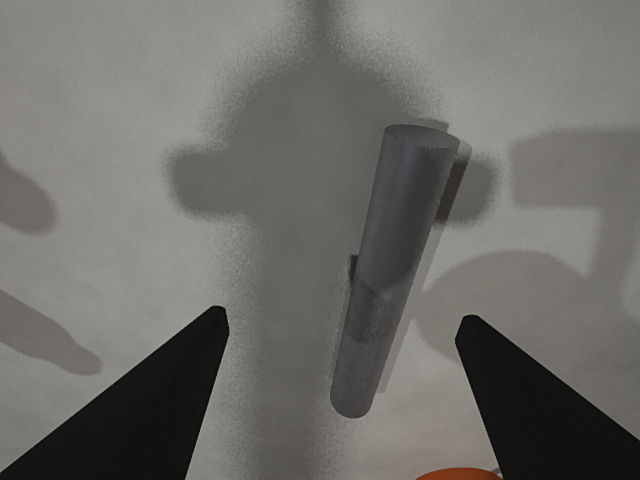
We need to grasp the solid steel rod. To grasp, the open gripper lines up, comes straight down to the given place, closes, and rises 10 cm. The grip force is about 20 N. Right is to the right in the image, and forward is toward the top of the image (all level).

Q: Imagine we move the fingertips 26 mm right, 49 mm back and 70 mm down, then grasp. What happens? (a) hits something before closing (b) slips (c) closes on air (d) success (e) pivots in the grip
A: d

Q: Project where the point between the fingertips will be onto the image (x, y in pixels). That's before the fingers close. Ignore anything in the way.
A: [382, 290]

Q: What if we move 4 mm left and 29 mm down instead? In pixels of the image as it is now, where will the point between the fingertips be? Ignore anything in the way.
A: [328, 265]

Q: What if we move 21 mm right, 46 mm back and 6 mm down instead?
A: [390, 395]

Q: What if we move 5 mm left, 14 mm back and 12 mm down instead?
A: [327, 326]

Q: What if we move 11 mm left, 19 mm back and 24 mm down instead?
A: [310, 310]

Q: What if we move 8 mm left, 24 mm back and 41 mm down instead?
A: [320, 291]

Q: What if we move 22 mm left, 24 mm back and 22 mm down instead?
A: [284, 322]
